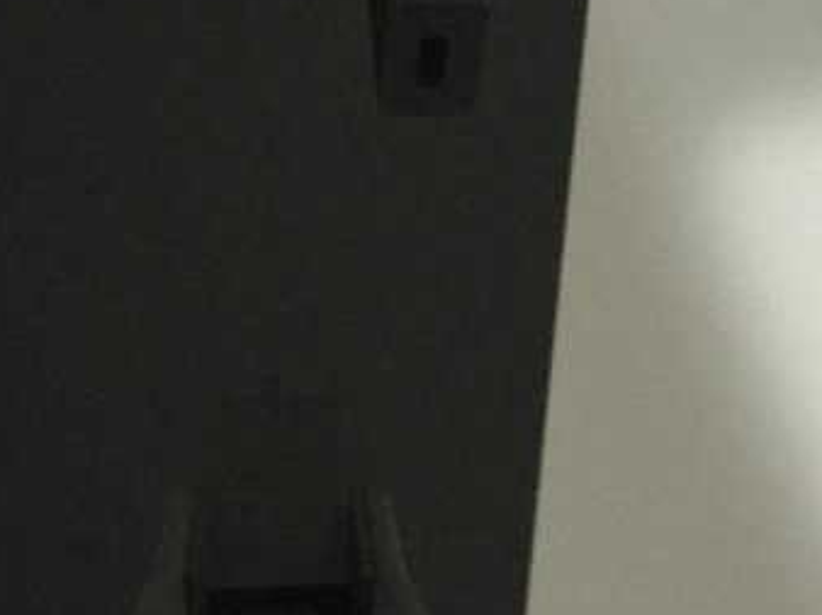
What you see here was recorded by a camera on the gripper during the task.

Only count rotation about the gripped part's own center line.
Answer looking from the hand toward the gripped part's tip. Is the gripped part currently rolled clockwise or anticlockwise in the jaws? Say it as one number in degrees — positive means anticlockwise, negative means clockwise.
+2.5
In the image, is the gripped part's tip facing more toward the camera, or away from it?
away
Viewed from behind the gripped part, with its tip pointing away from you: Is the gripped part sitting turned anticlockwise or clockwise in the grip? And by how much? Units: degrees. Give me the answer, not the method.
anticlockwise, 2.5°
